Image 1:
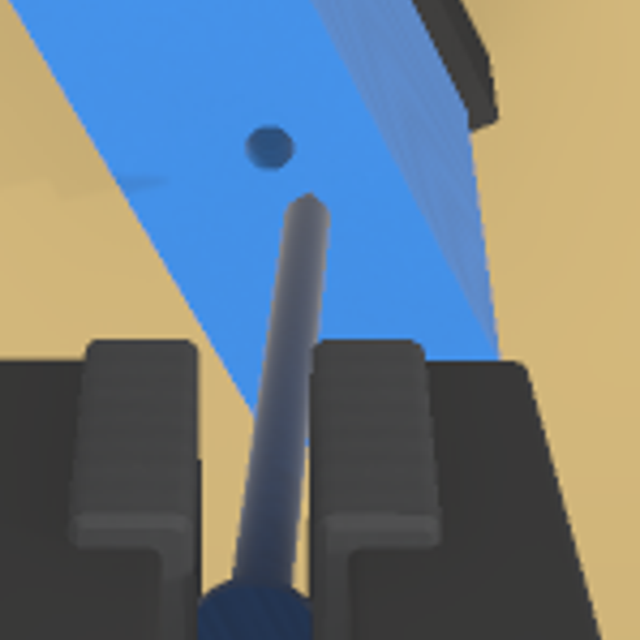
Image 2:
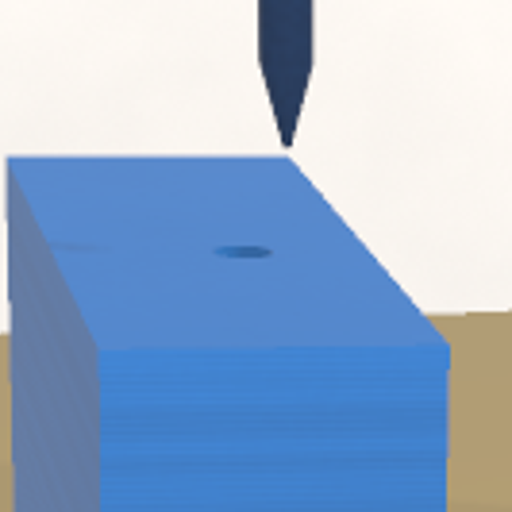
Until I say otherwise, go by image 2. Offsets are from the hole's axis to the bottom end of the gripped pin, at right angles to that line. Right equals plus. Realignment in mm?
-2.6 mm
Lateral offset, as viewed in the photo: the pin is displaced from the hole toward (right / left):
Right
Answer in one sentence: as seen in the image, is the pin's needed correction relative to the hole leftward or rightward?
Its needed correction is leftward.
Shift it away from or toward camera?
Away
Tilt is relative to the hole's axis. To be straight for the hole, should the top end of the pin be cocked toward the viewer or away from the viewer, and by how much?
Toward the viewer, 8.8°
